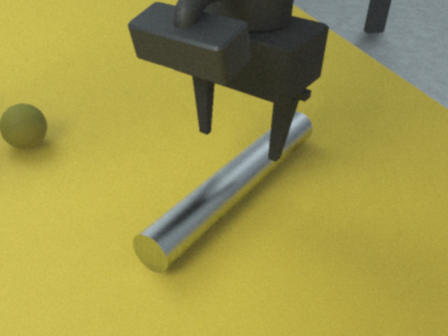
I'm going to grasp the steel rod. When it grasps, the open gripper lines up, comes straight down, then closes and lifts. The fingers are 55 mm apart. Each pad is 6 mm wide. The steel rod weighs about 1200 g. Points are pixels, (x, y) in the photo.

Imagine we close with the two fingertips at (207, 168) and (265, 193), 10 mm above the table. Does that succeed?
Yes
